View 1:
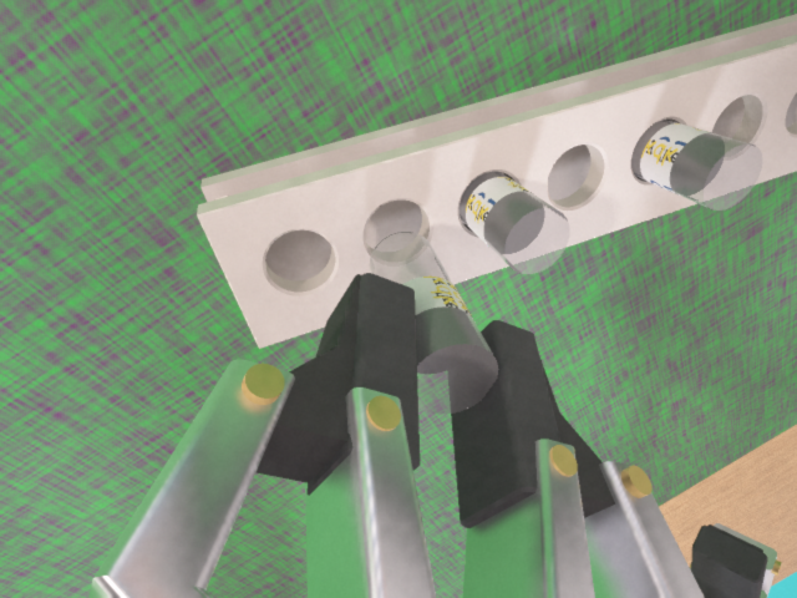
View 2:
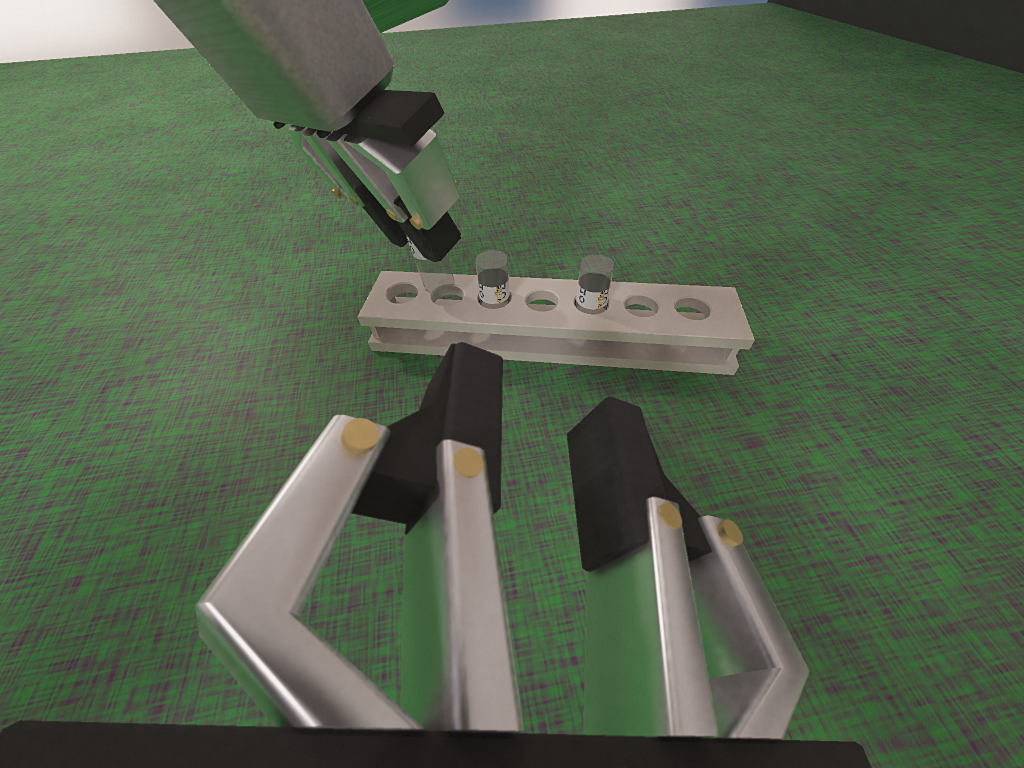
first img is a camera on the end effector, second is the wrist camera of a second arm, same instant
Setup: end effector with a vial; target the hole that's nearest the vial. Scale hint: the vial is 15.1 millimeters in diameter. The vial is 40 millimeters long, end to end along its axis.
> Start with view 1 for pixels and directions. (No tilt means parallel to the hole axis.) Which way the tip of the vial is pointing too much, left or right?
It points too much to the right.
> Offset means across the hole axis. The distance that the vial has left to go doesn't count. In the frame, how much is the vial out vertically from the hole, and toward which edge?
2.9 mm, toward the bottom edge
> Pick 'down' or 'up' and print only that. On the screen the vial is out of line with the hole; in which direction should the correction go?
up
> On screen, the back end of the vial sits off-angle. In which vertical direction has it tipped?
Down
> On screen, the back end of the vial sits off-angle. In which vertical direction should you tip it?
Up
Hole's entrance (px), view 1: (398, 233)
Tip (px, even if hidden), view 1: (401, 259)
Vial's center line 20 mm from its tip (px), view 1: (423, 309)
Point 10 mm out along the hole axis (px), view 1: (411, 251)
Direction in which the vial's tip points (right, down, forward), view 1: [-0.20, -0.55, 0.81]
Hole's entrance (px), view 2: (447, 294)
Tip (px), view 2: (439, 285)
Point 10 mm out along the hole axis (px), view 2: (444, 278)
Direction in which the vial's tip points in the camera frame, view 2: [0.12, 0.64, 0.76]
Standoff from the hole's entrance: 7.8 mm
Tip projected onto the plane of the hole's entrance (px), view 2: (442, 297)
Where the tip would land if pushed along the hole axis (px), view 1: (392, 245)
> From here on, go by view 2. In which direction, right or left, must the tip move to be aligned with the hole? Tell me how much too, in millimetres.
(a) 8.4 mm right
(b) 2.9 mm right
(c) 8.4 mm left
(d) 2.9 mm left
b
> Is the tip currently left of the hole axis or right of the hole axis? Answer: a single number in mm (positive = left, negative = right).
2.9
